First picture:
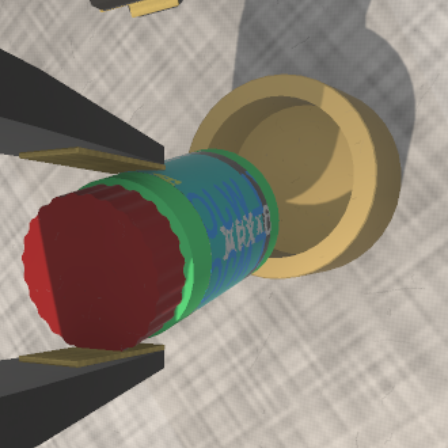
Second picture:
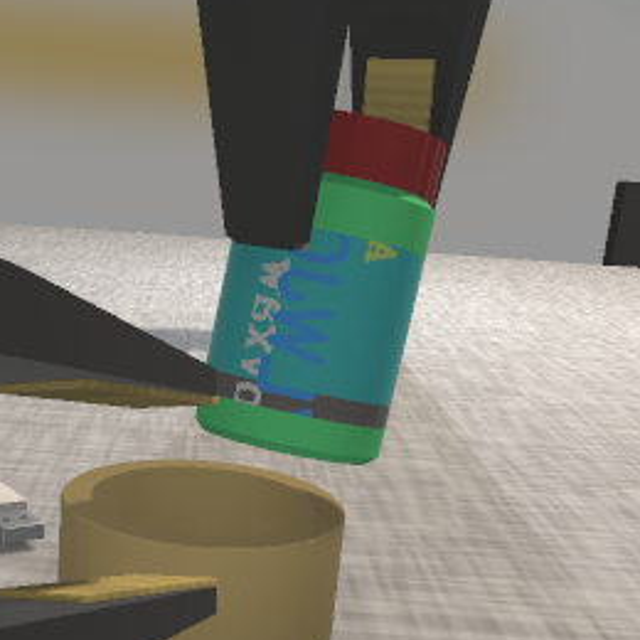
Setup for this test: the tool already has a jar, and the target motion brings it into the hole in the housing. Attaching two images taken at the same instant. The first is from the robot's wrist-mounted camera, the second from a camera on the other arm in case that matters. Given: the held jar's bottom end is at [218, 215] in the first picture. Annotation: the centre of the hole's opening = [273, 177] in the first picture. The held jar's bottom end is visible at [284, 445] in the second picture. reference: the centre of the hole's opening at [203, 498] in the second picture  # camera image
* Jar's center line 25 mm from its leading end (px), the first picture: [178, 233]
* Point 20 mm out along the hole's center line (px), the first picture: [246, 174]
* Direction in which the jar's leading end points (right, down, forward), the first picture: [0.54, -0.25, 0.81]
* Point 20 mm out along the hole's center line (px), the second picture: [210, 411]
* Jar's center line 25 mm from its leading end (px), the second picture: [309, 333]
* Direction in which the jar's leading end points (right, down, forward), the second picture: [-0.20, 0.97, 0.15]
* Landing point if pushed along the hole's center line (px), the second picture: [278, 502]
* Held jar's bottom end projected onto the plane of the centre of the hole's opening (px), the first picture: [236, 215]
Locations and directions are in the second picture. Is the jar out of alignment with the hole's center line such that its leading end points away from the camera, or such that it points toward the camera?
Toward
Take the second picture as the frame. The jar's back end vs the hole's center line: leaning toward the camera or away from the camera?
Away
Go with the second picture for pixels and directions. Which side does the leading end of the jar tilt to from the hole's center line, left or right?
Left
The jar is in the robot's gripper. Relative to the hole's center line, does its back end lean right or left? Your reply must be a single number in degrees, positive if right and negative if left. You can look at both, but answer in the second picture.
7
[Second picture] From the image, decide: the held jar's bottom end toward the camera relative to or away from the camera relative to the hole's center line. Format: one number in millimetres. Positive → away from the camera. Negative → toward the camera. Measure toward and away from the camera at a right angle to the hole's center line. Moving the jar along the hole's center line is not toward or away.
2
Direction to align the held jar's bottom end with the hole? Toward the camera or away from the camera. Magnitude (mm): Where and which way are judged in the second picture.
2 mm toward
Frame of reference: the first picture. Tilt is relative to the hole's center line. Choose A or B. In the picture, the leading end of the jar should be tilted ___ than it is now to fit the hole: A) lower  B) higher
A
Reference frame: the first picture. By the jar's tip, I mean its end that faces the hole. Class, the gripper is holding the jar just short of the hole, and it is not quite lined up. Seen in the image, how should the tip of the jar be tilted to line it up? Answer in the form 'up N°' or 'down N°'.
down 12°
